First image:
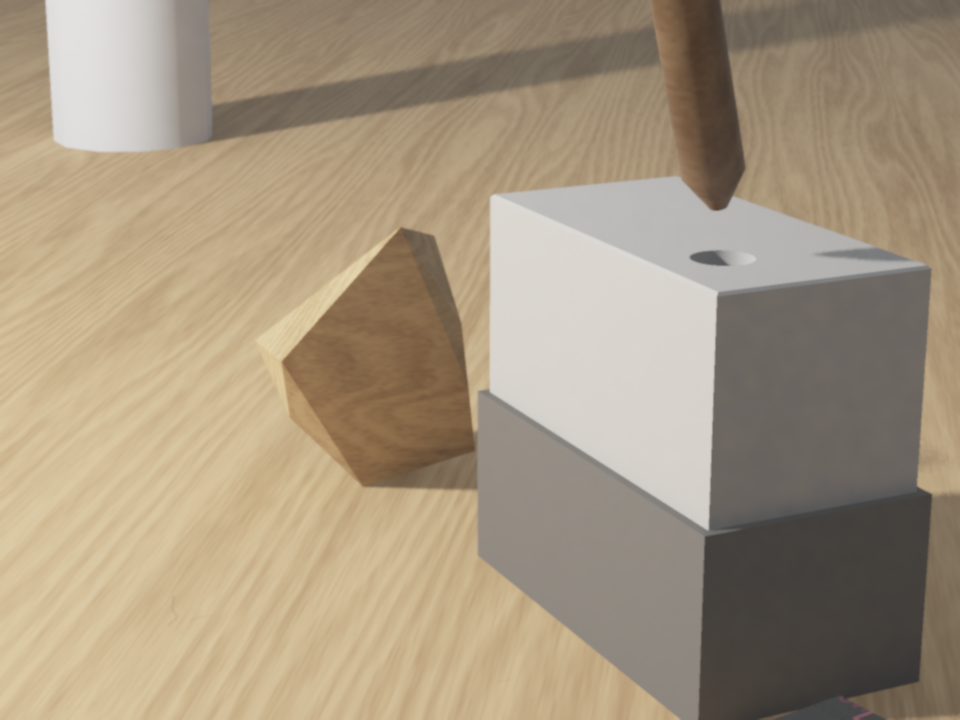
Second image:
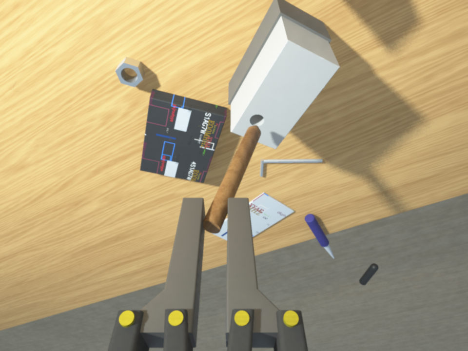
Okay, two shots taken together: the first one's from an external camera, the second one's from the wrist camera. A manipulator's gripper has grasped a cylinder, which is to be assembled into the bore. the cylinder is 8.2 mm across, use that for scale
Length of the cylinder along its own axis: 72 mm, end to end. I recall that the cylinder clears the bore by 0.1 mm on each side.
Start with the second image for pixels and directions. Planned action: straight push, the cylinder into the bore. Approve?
No. Tilt the cylinder's back end 18° right and 3° to the far side, pivoting on its tip. Move the cylinder 0.7 mm right. Then slide it straight in.
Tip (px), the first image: x=718, y=206
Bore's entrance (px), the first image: x=722, y=258
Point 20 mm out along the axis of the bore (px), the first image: x=728, y=100
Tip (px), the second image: x=256, y=127
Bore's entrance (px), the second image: x=256, y=120
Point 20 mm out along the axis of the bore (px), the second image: x=258, y=143
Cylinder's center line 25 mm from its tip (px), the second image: x=243, y=155
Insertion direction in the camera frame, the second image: [0.00, -0.72, 0.70]
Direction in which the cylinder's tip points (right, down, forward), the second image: [0.31, -0.67, 0.67]
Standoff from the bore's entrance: 6.7 mm
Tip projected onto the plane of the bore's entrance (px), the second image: x=255, y=119
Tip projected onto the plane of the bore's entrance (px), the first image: x=716, y=258
